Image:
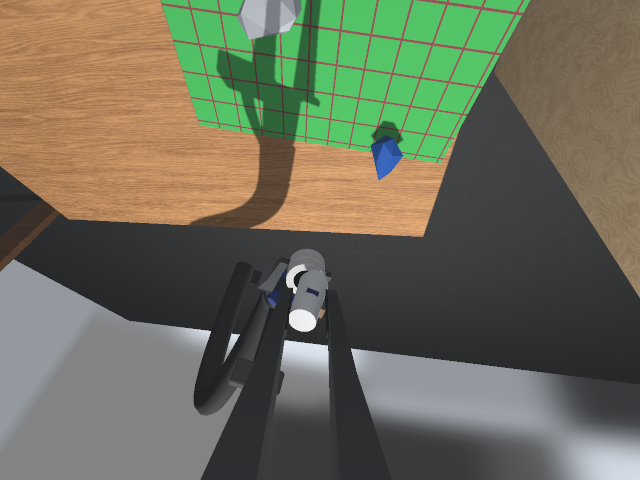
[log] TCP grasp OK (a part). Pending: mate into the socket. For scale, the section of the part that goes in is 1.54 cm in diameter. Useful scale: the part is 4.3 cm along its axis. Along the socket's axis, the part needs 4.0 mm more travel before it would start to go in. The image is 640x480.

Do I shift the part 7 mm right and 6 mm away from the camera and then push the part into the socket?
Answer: Not yet. That move goes the wrong way. Tilt the part's tail end 9° right, pivoting on its tip. Shift the part 7 mm left and 6 mm away from the camera. Then push it straight in.
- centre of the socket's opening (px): (305, 280)
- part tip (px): (315, 277)
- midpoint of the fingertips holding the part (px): (309, 291)
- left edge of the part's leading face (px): (306, 276)
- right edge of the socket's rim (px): (317, 281)
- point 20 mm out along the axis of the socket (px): (304, 298)
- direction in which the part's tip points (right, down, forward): [0.16, -0.41, 0.90]
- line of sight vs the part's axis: 35°
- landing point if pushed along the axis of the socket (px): (315, 274)
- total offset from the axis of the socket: 9 mm
